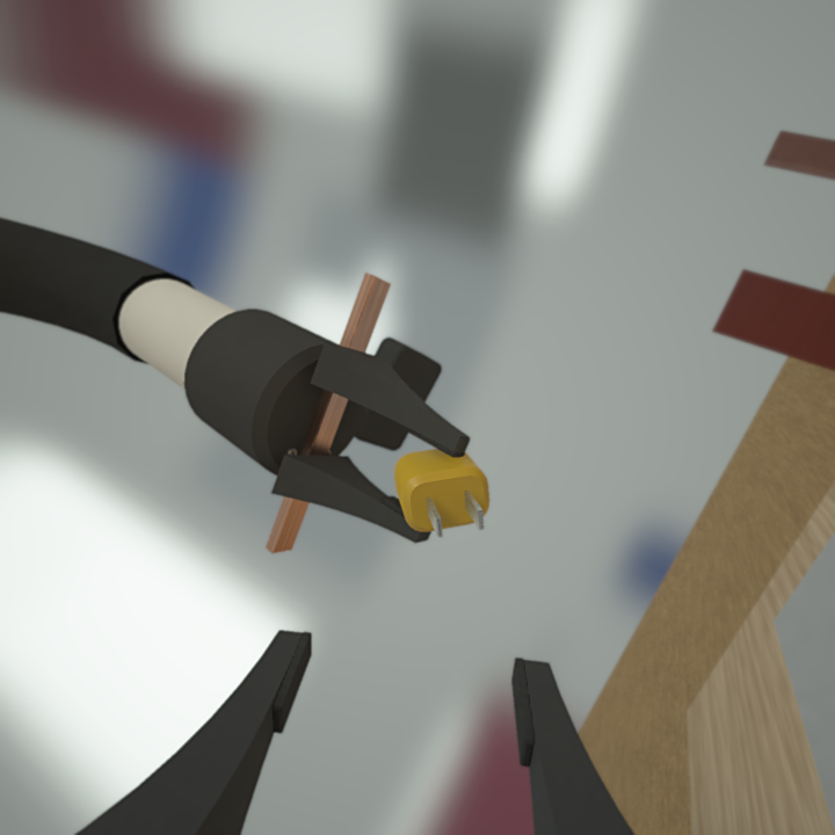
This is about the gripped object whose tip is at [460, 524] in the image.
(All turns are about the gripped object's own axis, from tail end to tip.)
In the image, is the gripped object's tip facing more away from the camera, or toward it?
toward

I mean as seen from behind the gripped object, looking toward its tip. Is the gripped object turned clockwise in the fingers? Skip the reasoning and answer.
yes

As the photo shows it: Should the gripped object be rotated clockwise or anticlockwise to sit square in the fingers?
clockwise

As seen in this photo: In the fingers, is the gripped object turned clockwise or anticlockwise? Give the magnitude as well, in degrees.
28 degrees anticlockwise
